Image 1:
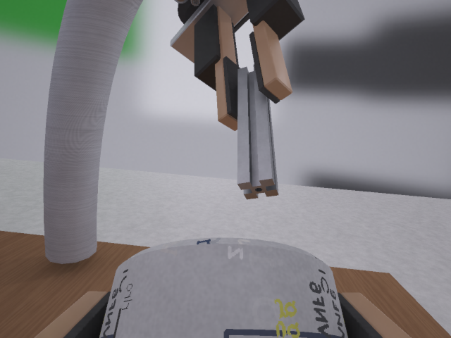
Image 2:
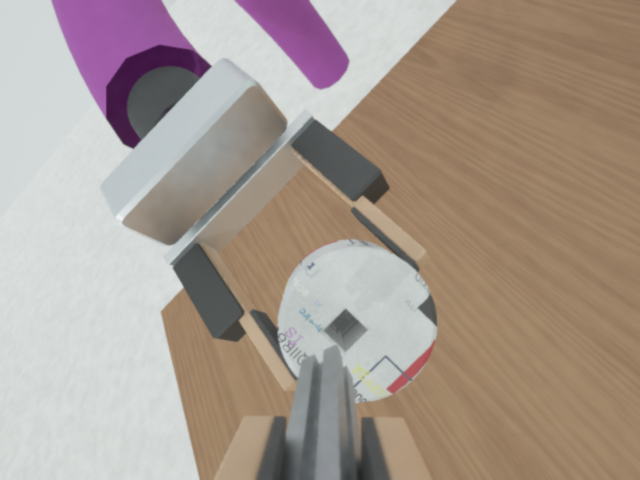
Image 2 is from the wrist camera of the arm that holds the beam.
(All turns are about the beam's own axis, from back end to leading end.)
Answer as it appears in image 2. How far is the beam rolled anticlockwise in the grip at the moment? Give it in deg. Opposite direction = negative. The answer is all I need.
26
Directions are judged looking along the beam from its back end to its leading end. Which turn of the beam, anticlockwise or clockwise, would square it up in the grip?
Clockwise
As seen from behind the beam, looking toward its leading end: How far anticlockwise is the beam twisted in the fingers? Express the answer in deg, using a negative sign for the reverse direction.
26
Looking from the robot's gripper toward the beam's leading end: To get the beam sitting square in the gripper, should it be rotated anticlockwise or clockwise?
Clockwise
